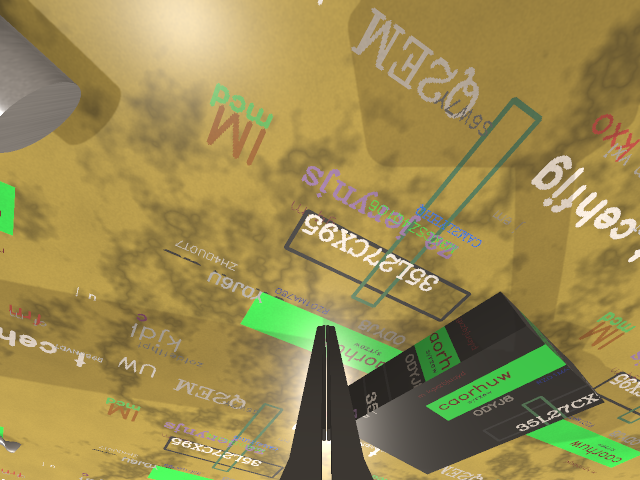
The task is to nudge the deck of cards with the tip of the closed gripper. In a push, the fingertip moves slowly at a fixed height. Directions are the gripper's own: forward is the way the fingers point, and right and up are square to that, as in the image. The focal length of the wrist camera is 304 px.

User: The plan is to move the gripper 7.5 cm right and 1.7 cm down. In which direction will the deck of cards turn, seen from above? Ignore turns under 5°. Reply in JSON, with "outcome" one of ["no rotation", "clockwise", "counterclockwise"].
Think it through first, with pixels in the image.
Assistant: The push goes from [325, 330] to [508, 360].
In the image, it goes mostly right.
The center of mass is at [458, 396]. Projected to the push's height, it's at [455, 387].
The push's line passes above the center of mass.
Pushing right, above the center of mass, turns it clockwise.
Answer: {"outcome": "clockwise"}

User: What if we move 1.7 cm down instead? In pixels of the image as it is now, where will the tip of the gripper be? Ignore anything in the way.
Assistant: [326, 359]

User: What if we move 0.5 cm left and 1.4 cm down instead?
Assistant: [313, 354]
